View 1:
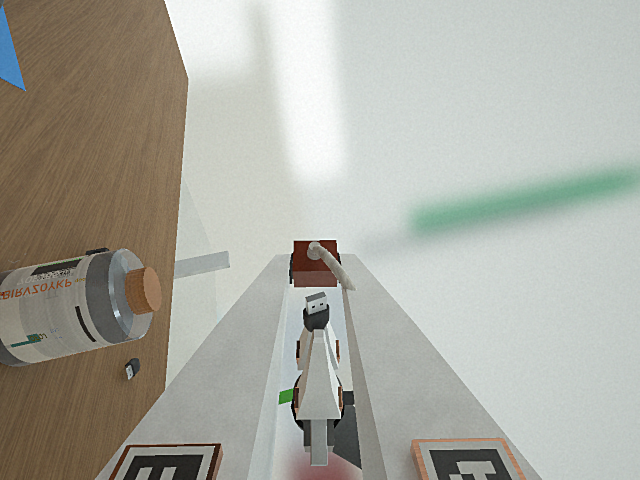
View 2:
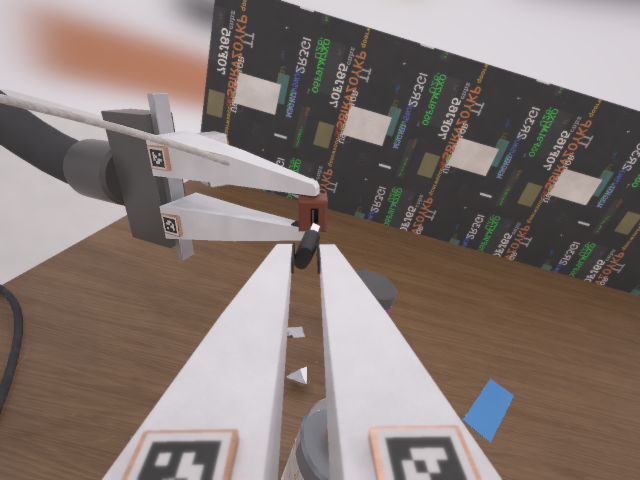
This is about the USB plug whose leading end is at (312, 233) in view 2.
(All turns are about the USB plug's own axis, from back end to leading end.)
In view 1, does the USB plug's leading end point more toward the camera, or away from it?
Toward
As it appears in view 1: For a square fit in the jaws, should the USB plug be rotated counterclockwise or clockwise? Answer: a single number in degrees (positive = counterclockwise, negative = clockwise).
-21
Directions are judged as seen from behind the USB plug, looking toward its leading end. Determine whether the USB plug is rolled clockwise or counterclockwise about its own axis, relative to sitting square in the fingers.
Clockwise
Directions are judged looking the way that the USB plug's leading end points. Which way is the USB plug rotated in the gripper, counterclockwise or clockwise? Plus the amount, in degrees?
Clockwise, 21°
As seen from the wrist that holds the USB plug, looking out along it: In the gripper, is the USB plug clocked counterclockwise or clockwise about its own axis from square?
Clockwise
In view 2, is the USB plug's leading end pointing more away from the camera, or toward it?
Away
